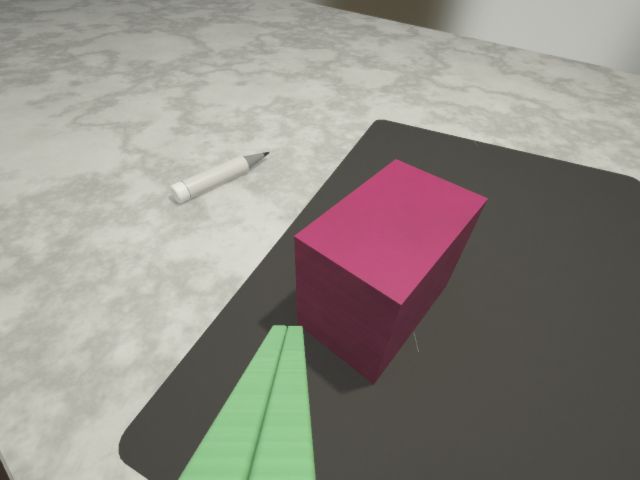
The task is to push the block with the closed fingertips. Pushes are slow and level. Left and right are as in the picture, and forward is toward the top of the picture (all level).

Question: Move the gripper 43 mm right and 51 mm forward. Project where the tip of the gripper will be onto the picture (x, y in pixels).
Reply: (374, 254)

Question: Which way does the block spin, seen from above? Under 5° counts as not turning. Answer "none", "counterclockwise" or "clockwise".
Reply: none

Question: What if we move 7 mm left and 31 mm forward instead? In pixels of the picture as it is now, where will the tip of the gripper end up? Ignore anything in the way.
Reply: (277, 283)

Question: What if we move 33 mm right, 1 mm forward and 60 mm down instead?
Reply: (350, 392)

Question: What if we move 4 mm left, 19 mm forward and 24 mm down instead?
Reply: (283, 329)

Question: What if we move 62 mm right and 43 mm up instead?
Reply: (462, 280)

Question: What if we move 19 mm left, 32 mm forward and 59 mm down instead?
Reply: (264, 340)

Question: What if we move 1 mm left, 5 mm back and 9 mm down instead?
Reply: (284, 361)

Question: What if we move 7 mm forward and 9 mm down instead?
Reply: (289, 337)
